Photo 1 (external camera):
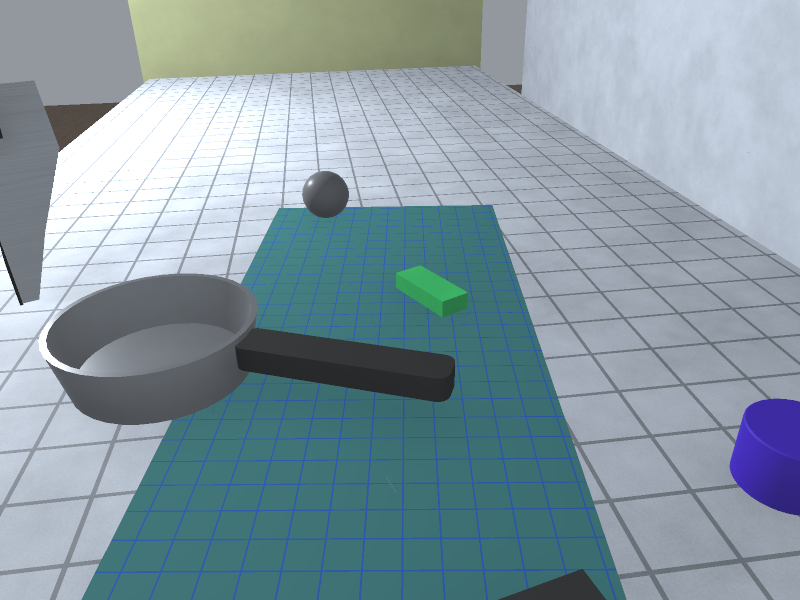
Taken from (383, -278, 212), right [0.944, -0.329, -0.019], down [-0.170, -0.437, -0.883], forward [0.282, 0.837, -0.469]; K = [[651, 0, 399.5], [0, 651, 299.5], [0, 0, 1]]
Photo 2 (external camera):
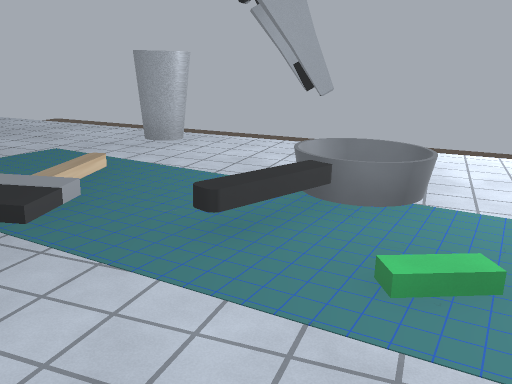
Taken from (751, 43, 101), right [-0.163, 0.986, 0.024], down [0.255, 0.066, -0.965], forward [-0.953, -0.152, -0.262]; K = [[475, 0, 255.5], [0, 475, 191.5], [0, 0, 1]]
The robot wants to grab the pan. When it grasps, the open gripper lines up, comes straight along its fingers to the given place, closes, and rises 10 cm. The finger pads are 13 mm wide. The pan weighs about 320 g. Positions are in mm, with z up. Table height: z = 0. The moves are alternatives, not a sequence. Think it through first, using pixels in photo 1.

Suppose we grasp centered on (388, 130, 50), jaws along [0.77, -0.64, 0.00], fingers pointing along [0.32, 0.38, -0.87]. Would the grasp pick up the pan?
Open fingertips: (157, 236) and (252, 250)
Their height above the table: 50 mm
Way in: clear.
Between the pads: nothing. They close 25 mm to the side of it.
Answer: No

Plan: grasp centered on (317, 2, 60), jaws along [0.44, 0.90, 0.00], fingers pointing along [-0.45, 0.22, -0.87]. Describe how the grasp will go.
Open fingertips: (3, 403) and (100, 313)
Their height above the table: 60 mm
Way in: clear.
Between the pads: nothing. They close 25 mm short of it.
Answer: The fingers miss it, and close on air.
